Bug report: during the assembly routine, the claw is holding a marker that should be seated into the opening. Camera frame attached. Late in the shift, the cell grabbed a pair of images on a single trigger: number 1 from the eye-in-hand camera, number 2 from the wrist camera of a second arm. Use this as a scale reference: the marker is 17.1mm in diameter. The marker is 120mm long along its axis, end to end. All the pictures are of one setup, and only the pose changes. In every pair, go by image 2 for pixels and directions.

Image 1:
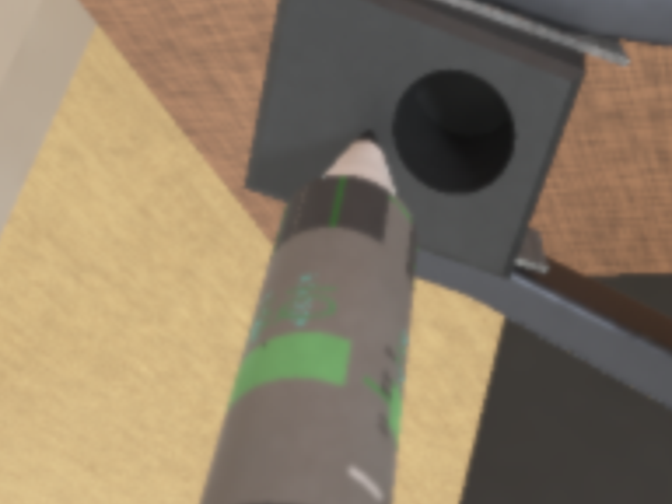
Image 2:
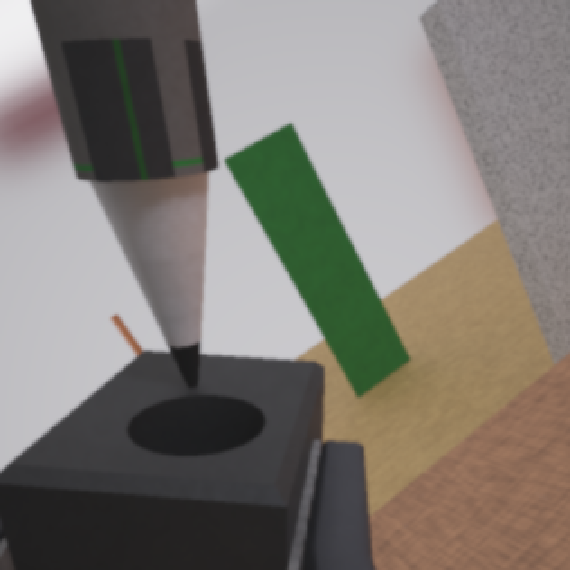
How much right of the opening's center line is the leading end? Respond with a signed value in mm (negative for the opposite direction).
0
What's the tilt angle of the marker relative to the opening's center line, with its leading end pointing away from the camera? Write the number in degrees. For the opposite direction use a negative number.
3
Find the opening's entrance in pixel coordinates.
[198, 422]
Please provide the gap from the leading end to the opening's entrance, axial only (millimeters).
0 mm

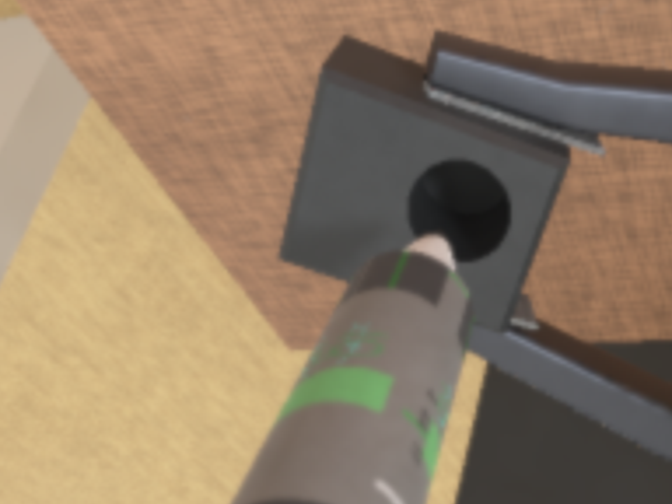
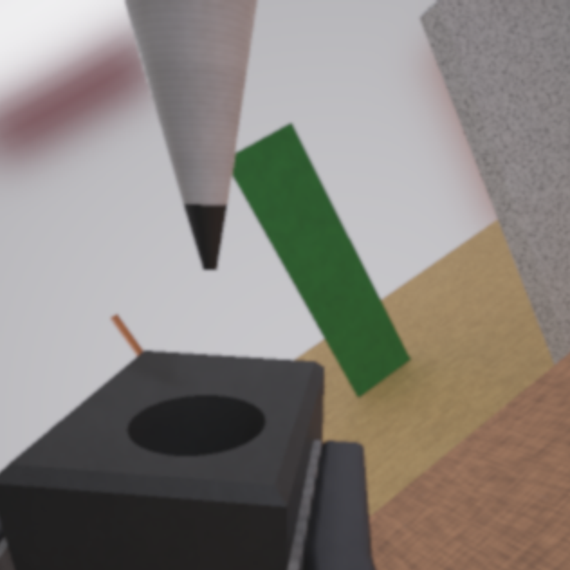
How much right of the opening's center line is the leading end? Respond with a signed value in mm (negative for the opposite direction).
3
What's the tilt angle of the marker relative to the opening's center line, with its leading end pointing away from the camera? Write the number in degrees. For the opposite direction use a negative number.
-4
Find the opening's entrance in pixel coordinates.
[198, 422]
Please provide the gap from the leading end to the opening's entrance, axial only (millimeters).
20 mm

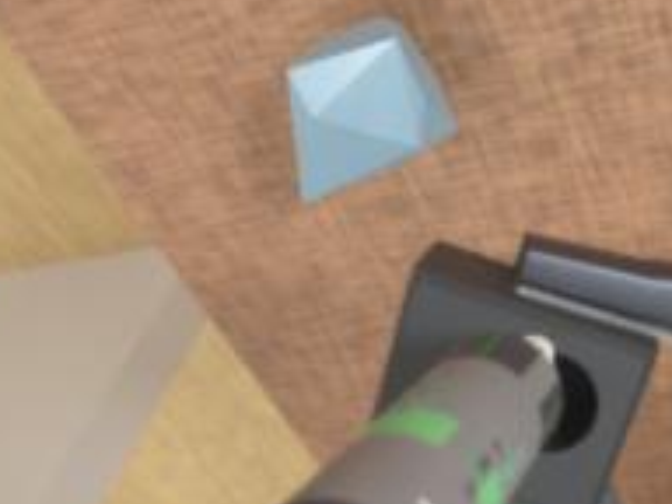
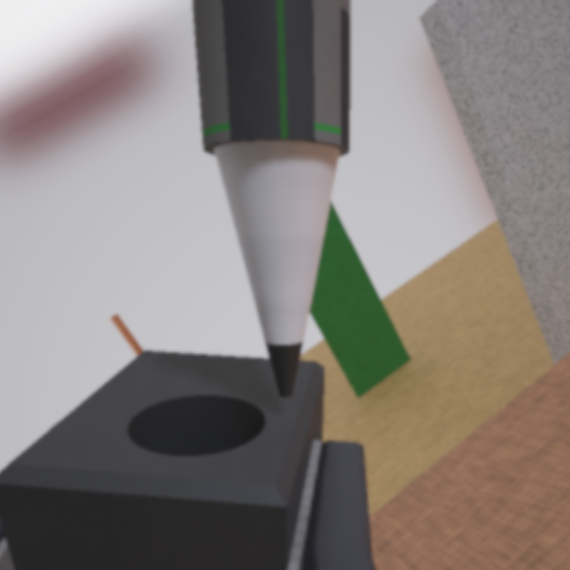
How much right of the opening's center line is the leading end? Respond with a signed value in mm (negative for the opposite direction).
12
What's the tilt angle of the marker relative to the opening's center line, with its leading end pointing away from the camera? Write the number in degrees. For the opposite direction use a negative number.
-9
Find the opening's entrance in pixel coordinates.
[198, 422]
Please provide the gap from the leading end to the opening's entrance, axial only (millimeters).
3 mm

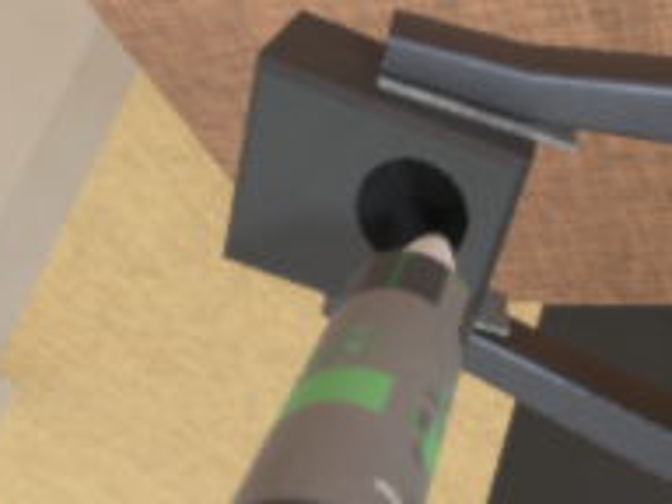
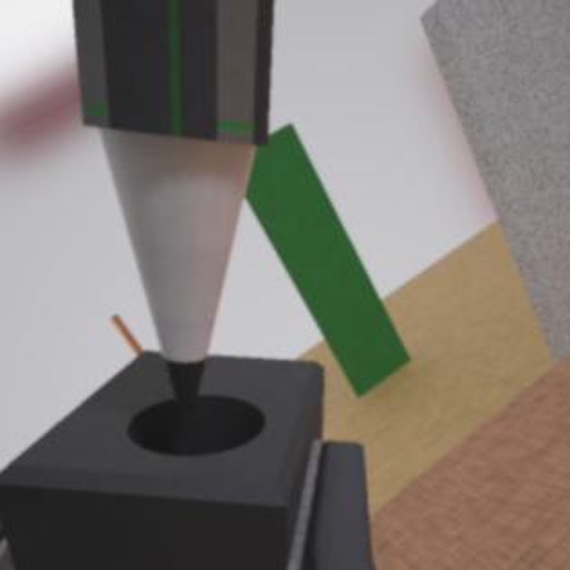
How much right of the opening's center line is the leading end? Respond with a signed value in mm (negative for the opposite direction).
-1
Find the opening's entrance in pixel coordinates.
[198, 422]
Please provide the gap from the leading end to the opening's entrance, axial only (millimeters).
4 mm

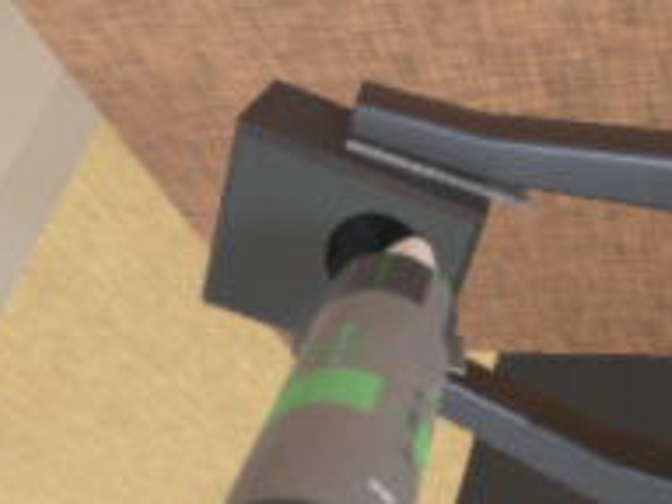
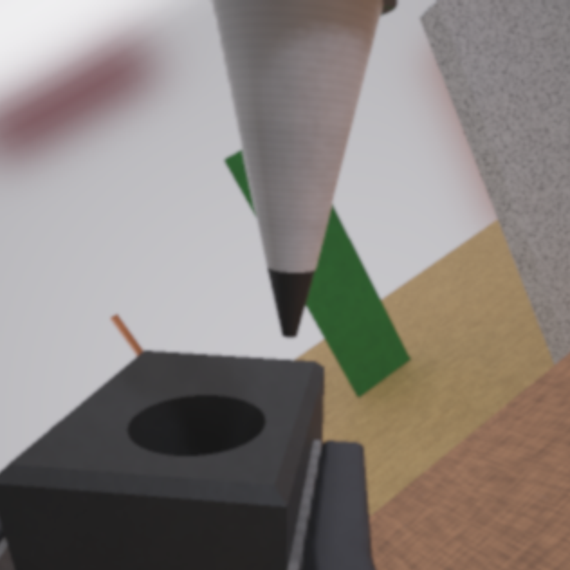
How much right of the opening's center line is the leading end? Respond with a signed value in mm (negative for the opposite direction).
11
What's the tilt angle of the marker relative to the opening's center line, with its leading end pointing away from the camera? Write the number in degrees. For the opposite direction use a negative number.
0
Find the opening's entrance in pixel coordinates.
[198, 422]
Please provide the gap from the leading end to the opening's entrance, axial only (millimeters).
15 mm

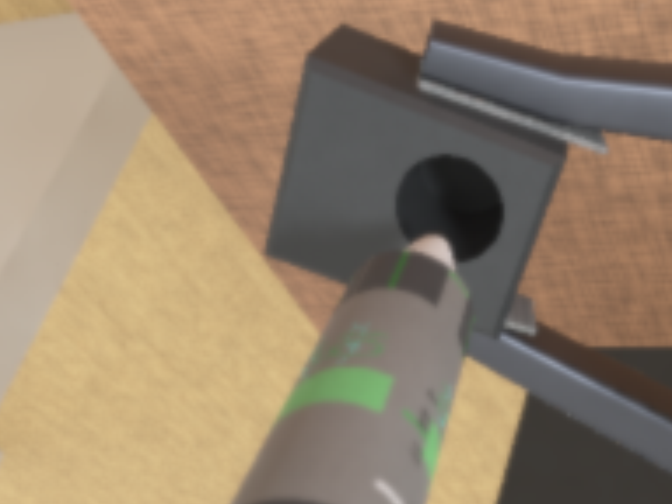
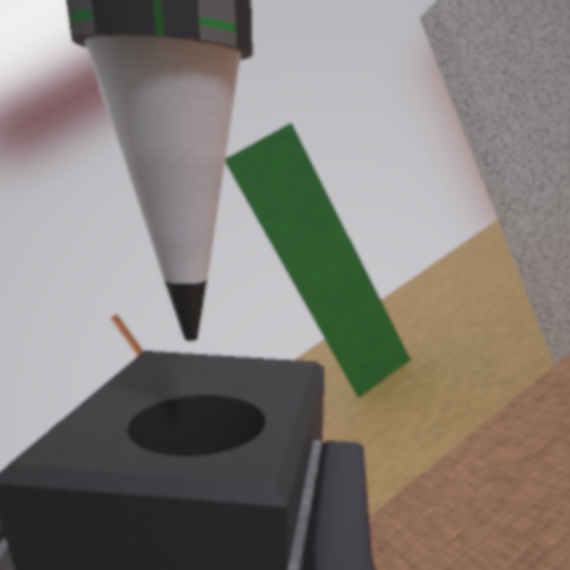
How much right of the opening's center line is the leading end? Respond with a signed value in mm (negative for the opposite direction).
0
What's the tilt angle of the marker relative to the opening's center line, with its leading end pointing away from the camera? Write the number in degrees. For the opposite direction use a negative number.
0
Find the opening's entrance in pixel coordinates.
[198, 422]
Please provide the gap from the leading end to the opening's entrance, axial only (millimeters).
12 mm
